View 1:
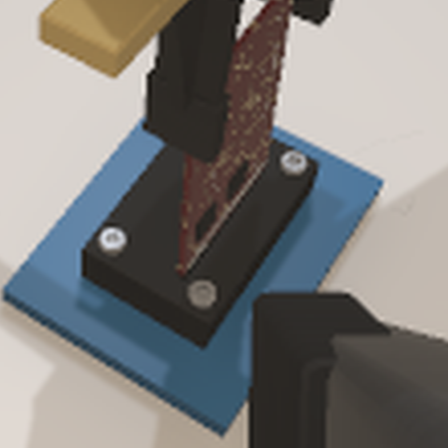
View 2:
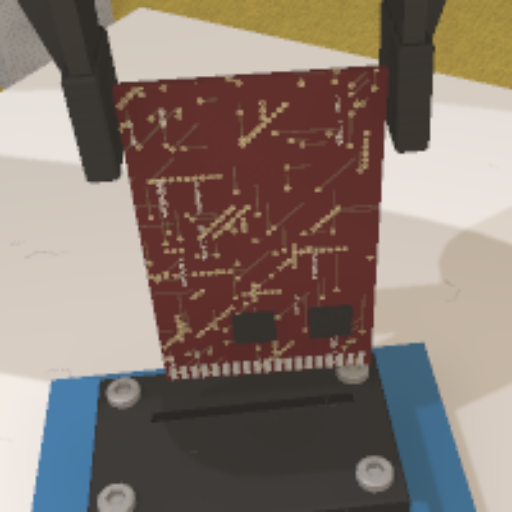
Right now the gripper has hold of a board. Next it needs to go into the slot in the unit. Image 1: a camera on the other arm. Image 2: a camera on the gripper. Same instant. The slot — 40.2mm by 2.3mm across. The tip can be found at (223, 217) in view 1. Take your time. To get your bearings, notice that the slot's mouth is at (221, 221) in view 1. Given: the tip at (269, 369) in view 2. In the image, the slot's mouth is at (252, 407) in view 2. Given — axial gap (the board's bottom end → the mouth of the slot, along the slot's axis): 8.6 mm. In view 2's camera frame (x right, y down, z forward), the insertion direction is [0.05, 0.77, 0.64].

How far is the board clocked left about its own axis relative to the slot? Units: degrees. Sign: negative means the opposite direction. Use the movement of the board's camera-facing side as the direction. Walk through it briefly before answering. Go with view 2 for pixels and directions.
Across its tip, its midline runs from (167, 377) to (369, 361)
Matched to the slot, that would run from (167, 379) to (369, 360)
So it's rolled about 1° left
Answer: 1

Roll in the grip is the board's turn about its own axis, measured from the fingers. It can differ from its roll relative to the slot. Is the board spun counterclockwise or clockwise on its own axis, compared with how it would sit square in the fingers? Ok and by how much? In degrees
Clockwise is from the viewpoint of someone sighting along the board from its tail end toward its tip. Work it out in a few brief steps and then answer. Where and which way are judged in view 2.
Across its tip, its midline runs from (167, 377) to (369, 361)
Square in the fingers, that would run from (167, 378) to (369, 361)
So it's rolled about 0°
Answer: 0°

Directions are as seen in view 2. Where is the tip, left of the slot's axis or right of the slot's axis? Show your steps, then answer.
Tip at (269, 369), slot at (252, 407)
Gap along the axis ≈ 8.6 mm
Pushed straight in, it lands at (271, 399)
Its miss has a component of 19.3 px right
Scale that way ≈ 5.02 px/mm
Offset = 19.3 / 5.02 = 3.8 mm
Answer: Right

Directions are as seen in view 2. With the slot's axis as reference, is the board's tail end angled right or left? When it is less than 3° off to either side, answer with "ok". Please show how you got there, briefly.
Tip at (269, 369)
50 mm back along its center line: (256, 161)
If it were straight, that would be at (250, 151)
The difference has a component of 4.3 px right
At about 6.41 px/mm, that's 4.3 / 6.41 = 0.7 mm
Its tail end leans asin(0.7 / 50) = 1° that way, so its tip points left
Answer: ok

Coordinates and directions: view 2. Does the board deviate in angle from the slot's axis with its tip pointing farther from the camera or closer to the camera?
Farther

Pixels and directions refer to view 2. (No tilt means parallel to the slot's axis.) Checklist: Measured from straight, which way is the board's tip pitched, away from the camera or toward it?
The tip is pitched 3° away from the camera.

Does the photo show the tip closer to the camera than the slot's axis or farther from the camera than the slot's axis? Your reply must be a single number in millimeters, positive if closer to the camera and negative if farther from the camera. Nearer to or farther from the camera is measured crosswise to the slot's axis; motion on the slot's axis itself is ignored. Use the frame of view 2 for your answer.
-1.6
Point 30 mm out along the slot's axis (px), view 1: (236, 152)
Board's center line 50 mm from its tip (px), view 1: (239, 84)
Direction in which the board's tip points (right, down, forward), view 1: [0.07, 0.59, 0.80]
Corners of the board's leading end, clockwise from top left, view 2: (167, 374), (368, 358), (370, 364), (167, 381)
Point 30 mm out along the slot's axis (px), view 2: (241, 295)
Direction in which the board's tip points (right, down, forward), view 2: [0.03, 0.74, 0.68]
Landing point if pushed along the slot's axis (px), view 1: (219, 235)
